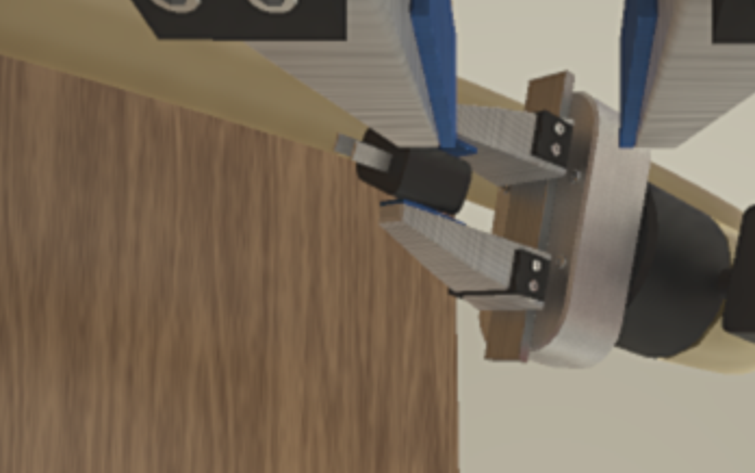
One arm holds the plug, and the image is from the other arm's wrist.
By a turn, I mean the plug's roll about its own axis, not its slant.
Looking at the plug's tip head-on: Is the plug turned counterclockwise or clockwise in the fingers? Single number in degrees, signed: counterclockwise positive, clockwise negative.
-20
